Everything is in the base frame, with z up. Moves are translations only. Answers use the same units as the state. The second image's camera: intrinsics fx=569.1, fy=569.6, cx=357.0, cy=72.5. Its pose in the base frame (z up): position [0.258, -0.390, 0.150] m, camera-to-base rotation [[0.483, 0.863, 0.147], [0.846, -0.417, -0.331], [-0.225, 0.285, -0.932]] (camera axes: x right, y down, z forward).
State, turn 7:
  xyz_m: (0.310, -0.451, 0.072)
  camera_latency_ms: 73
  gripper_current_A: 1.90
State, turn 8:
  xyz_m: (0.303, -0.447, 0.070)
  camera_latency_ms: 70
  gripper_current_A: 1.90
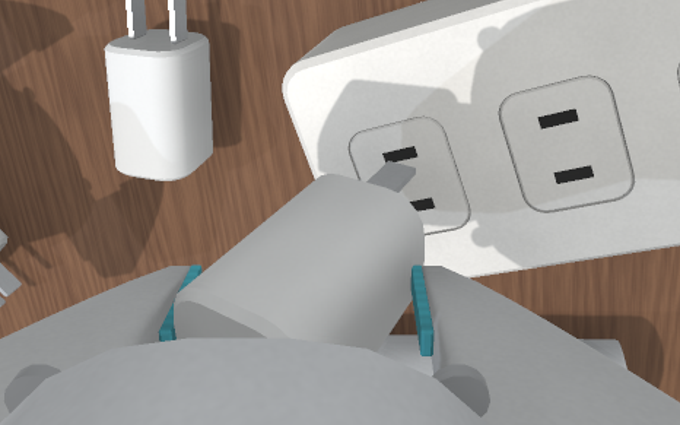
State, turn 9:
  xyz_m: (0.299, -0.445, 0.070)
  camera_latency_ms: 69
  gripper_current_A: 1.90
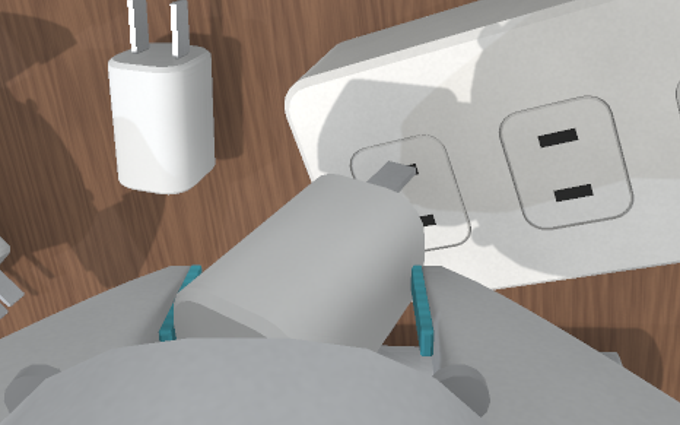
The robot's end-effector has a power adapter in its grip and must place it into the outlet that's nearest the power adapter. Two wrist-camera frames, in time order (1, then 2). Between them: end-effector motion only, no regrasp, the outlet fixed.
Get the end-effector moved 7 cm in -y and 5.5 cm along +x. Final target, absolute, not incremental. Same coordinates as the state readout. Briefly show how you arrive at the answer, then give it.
Now at (0.299, -0.445, 0.070)
Move by (0.055, -0.070, 0.000)
x: 0.299 + 0.055 = 0.354
y: -0.445 - 0.070 = -0.515
z: 0.070 + 0.000 = 0.070
=> (0.354, -0.515, 0.070)
